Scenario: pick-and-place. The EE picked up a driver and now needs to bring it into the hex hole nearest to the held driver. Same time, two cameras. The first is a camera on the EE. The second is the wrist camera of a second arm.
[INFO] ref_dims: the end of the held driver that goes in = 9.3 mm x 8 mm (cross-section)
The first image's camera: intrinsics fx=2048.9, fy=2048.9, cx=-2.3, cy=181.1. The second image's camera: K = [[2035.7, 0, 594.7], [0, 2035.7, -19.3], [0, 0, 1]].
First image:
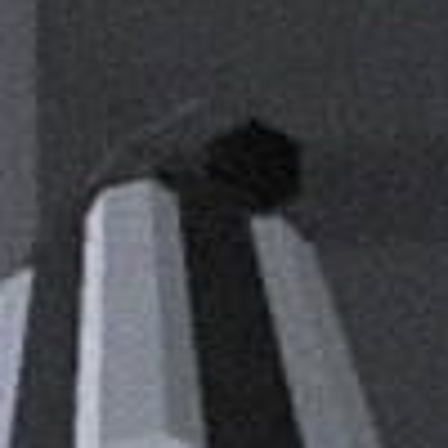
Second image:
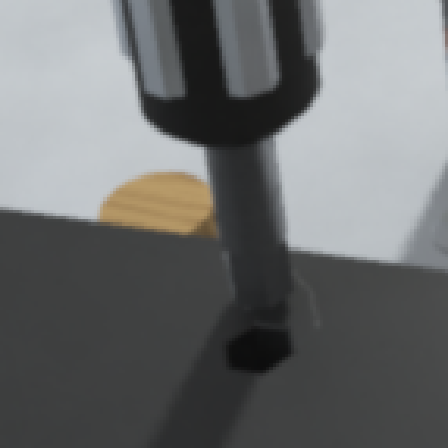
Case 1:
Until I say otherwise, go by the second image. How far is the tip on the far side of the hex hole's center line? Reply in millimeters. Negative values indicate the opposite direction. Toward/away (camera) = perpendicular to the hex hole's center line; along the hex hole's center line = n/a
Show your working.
The second image: tip at (262, 292), hex hole at (258, 347)
The first image: tip at (156, 207), hex hole at (254, 170)
Let g be the gap along the axis, d the offset away from the second image's camera, and s the offset to the right in the second image
s ≈ 1.8 mm
In the second image it looks 7.2 mm out along the axis: 0.74 g + 0.67 d = 7.2
In the first image it looks -9.5 mm across the axis (right is positive): -0.99 d - 0.1 s = -9.5
Solving: g = 1.2 mm, d = 9.4 mm
Answer: 9.4

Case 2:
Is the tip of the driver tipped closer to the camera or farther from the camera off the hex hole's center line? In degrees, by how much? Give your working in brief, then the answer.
If it were straight, the driver would be seen about 49° from end-on
It's seen about 51° from end-on
Its back end leans 51 - 49 = 2° farther from the camera, so its tip points closer to the camera
Answer: 2 degrees closer

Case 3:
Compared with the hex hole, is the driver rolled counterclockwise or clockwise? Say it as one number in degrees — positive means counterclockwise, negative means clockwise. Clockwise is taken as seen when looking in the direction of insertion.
6

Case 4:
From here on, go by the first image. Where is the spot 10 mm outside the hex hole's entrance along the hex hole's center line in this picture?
(266, 197)

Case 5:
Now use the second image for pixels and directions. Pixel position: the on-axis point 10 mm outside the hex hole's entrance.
(248, 291)

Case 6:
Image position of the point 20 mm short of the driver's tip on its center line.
(243, 174)

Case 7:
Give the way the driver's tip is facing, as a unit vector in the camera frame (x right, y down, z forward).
[0.04, 0.86, 0.52]

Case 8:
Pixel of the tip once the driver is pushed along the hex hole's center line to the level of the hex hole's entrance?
(263, 299)

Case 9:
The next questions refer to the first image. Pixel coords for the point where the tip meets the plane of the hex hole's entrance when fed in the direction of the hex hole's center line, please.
(155, 203)

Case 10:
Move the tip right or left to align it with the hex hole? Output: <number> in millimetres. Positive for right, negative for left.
9.5

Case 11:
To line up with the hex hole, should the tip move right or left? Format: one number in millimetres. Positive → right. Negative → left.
9.5
